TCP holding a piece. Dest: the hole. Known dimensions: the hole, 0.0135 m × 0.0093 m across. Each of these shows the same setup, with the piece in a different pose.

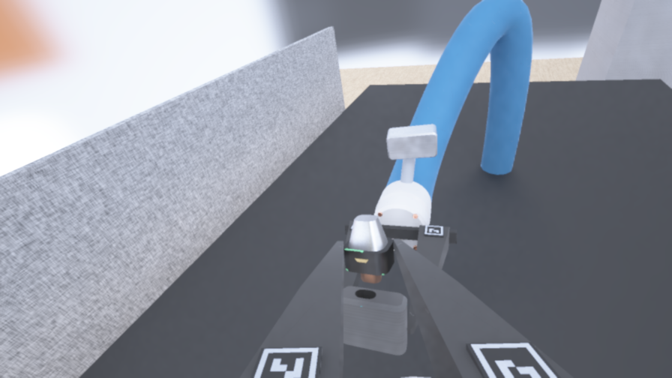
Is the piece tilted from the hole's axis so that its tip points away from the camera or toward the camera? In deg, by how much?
toward, 0.7°
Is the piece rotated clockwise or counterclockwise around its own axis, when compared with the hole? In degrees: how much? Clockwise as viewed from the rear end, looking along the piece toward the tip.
clockwise, 6.0°
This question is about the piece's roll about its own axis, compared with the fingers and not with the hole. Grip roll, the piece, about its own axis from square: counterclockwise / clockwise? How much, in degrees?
clockwise, 23.7°
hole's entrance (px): (365, 294)

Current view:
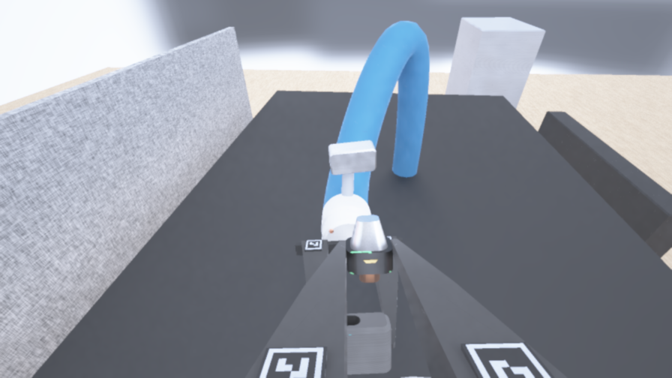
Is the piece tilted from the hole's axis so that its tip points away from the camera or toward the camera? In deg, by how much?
0.0°
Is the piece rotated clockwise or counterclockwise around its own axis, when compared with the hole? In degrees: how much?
clockwise, 1.7°
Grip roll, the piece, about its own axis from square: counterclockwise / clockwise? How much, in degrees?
0.0°
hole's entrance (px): (349, 320)

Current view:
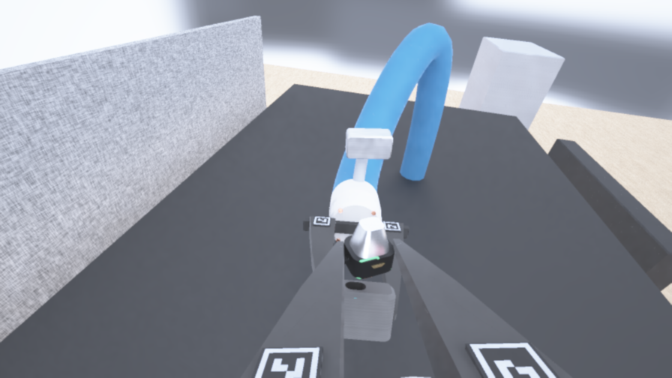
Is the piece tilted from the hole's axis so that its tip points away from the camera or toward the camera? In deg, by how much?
away, 17.7°
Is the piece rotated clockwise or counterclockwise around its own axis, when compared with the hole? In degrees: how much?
counterclockwise, 23.3°
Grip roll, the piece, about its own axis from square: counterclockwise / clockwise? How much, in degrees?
counterclockwise, 21.4°
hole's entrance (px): (355, 285)

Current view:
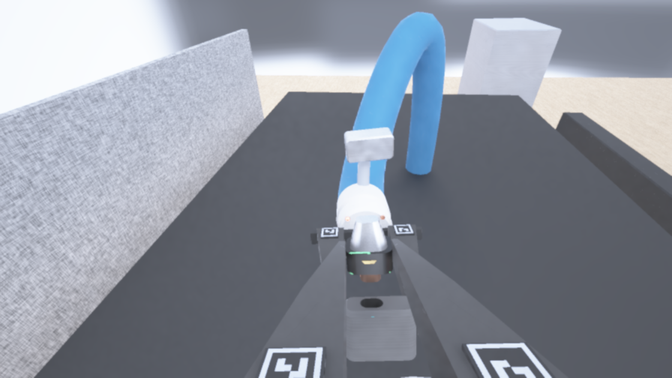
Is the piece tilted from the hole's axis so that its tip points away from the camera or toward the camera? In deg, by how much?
away, 3.2°
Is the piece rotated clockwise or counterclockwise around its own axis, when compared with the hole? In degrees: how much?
clockwise, 3.7°
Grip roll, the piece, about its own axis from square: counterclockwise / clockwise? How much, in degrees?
clockwise, 3.7°
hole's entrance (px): (371, 302)

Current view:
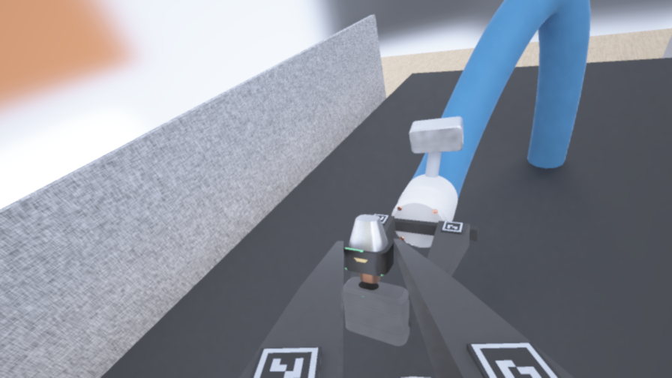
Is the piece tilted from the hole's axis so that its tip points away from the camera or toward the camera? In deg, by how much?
toward, 1.8°
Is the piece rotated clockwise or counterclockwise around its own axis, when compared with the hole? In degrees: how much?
counterclockwise, 2.0°
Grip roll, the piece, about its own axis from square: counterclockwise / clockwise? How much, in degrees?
clockwise, 24.8°
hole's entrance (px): (368, 285)

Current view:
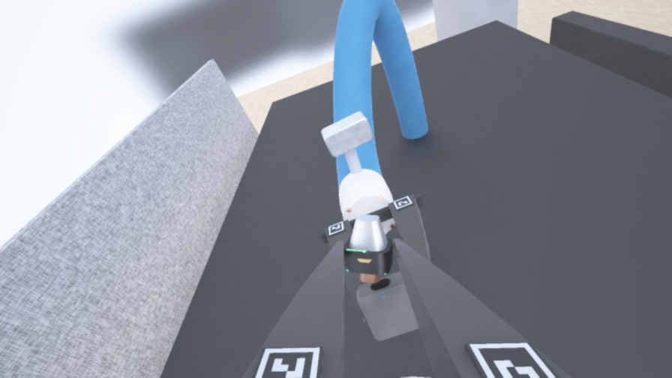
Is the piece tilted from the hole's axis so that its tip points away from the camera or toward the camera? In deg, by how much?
toward, 0.1°
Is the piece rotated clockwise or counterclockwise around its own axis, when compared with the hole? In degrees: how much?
clockwise, 15.6°
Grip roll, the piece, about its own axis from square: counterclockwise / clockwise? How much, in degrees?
clockwise, 15.6°
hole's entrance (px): (380, 284)

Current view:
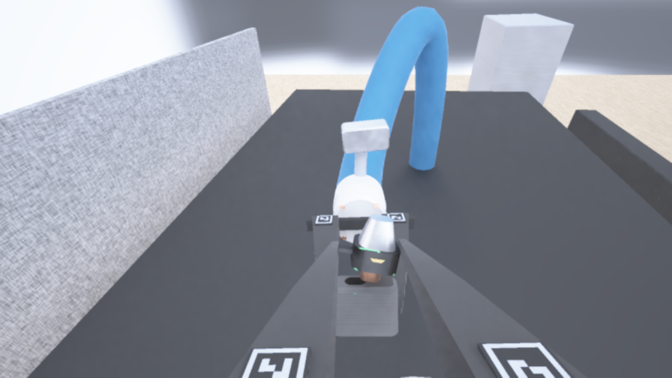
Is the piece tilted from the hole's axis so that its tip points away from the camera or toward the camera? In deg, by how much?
away, 0.1°
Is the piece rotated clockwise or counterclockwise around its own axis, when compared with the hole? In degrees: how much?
counterclockwise, 2.0°
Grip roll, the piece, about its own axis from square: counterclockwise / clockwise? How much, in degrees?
clockwise, 0.1°
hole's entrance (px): (355, 280)

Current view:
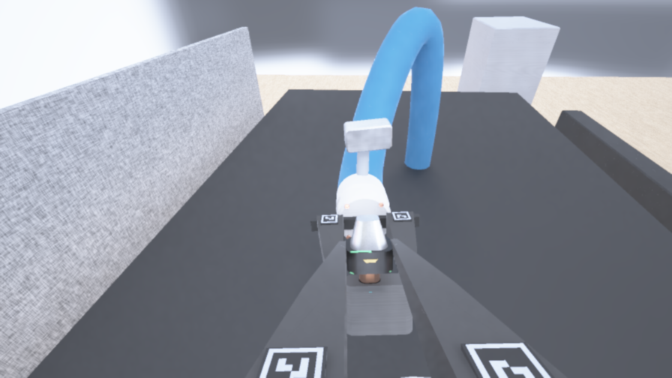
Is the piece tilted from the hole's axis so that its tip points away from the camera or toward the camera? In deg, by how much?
0.0°
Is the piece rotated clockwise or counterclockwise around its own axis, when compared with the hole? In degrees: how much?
0.0°
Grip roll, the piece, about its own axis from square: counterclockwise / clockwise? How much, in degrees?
0.0°
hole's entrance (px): (369, 279)
